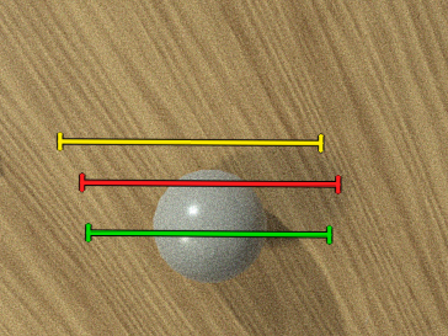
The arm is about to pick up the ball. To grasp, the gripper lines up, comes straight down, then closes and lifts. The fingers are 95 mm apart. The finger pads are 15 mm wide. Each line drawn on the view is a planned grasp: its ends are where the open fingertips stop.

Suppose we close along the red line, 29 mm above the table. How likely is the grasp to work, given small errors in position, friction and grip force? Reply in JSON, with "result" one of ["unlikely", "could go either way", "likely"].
{"result": "unlikely"}
